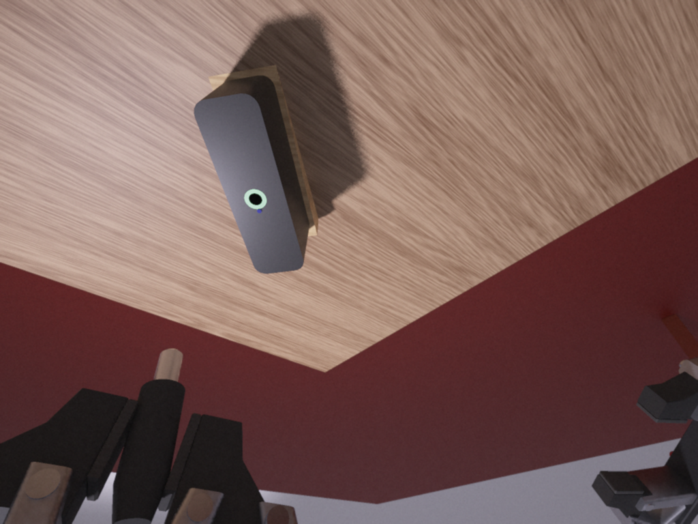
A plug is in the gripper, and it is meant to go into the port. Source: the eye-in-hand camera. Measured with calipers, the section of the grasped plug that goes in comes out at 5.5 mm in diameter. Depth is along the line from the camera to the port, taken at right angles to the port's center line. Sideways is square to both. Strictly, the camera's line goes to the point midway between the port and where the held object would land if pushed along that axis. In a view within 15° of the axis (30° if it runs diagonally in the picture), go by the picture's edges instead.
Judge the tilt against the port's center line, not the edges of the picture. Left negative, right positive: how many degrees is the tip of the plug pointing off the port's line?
-10°

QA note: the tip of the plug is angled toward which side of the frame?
Left
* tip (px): (172, 353)
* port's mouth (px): (255, 199)
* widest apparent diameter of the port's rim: 14 px
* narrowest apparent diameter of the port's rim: 12 px

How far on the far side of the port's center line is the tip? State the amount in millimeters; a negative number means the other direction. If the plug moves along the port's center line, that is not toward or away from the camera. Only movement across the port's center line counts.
6.5
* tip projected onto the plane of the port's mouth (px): (242, 207)
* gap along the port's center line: 79.1 mm
